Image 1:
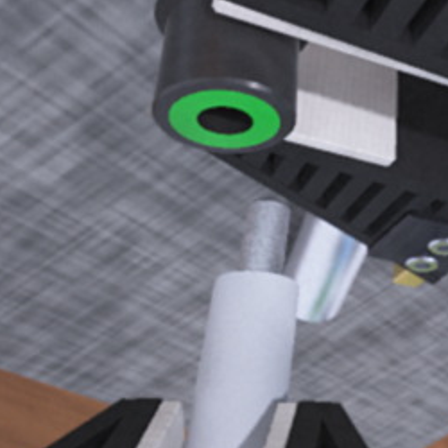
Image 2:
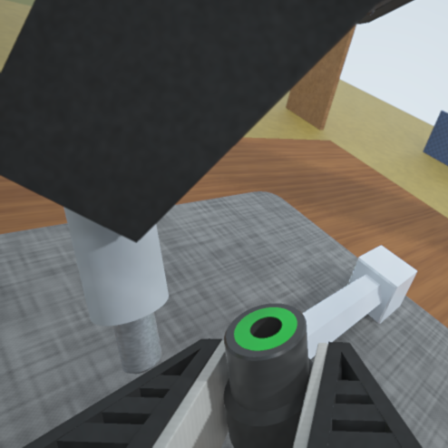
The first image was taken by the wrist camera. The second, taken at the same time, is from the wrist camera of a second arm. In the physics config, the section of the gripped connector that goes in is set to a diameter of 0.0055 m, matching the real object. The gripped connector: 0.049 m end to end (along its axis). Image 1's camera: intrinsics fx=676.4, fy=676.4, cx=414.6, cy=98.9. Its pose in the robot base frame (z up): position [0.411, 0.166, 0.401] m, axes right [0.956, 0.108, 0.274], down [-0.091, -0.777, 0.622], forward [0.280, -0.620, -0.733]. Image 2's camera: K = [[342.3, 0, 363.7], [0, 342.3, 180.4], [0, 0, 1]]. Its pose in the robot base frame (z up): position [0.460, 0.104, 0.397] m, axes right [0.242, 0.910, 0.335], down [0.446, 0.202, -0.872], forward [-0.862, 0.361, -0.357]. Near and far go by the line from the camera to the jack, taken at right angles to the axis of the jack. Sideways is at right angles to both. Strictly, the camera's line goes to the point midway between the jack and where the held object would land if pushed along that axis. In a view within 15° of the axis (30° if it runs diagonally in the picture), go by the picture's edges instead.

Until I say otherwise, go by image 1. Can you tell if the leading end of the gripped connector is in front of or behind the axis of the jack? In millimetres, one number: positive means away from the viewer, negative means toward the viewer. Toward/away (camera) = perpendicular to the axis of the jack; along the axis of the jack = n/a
19

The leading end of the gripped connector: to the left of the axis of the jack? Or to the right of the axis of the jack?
Right

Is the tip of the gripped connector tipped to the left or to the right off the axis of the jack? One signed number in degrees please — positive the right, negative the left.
5
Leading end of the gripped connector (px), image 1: [270, 203]
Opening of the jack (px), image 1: [225, 120]
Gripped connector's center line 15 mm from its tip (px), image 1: [253, 318]
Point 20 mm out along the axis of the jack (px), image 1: [206, 305]
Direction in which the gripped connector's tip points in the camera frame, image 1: [0.02, -0.83, 0.55]
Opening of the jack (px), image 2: [266, 327]
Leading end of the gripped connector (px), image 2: [143, 364]
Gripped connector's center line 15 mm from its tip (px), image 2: [126, 281]
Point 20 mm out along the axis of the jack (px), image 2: [256, 232]
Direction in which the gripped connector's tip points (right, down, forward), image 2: [0.03, 0.97, 0.23]
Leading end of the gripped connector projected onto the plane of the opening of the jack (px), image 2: [144, 368]
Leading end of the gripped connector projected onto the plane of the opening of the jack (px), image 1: [270, 199]
